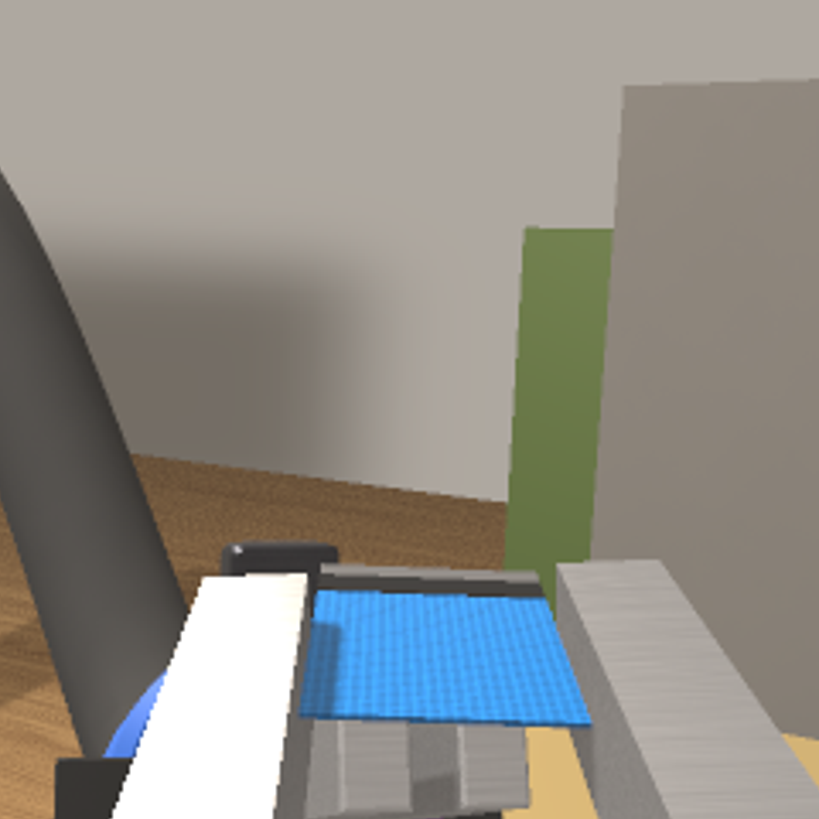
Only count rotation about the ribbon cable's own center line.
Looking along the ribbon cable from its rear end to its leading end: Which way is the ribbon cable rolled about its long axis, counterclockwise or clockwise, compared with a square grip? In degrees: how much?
5° clockwise

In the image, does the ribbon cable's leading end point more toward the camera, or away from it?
Away
